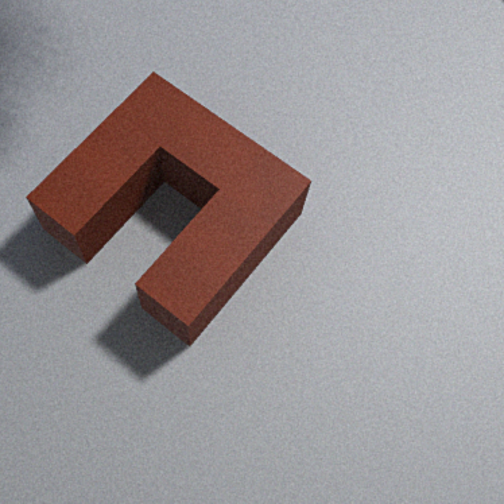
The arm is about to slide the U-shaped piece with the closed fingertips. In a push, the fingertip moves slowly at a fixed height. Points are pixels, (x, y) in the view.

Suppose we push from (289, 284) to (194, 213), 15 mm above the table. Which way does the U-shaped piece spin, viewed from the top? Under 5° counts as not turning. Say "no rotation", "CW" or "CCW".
no rotation
